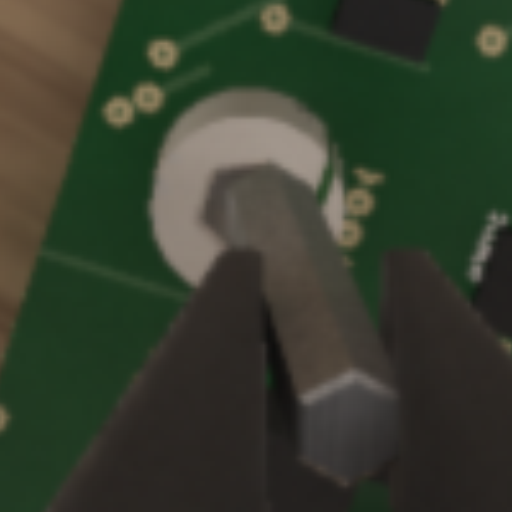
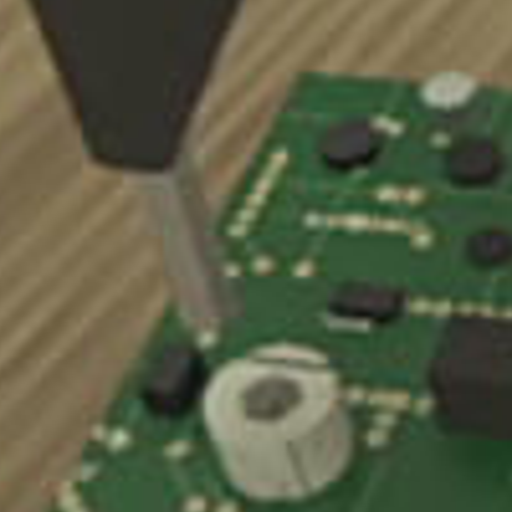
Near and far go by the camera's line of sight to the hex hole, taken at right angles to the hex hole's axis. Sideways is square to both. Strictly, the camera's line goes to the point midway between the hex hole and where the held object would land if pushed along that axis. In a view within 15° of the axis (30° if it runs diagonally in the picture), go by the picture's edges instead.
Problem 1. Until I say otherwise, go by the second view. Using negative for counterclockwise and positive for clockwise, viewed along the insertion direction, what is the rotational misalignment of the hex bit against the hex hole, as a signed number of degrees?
-16°
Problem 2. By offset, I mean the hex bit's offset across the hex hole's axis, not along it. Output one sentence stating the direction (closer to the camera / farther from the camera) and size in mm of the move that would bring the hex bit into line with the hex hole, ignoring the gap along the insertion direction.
Move it 2 mm closer to the camera.
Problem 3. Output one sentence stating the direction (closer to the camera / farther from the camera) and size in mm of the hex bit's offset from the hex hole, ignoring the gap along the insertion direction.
The hex bit is 2 mm farther from the camera.
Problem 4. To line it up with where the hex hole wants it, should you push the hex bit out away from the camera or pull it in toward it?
Pull in
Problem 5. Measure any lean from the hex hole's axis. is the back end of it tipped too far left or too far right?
right
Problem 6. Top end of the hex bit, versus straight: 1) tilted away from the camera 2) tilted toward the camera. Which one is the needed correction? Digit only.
2
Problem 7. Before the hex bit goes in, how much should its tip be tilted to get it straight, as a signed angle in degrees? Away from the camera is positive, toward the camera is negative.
+6°
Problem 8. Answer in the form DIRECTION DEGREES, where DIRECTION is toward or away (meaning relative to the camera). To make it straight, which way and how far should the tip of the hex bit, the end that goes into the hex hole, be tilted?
away 6
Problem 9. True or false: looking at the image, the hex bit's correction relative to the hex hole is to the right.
True
